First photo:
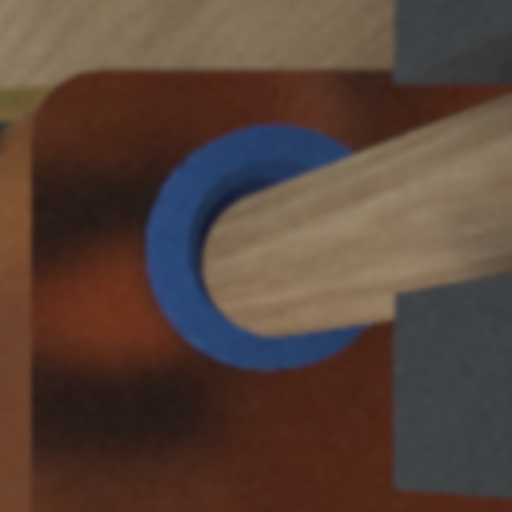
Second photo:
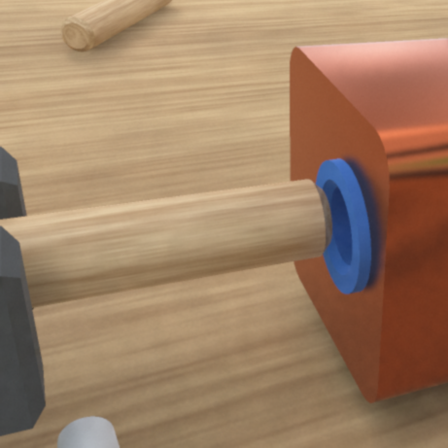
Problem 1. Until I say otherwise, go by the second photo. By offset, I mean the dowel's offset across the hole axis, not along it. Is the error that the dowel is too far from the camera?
Yes

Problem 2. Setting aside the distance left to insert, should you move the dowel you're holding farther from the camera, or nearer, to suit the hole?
Nearer

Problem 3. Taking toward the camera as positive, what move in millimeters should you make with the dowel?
0.9 mm

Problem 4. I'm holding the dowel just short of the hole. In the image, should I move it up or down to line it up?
down

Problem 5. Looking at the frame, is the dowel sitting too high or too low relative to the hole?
Too high

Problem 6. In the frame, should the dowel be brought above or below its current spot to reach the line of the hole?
Below
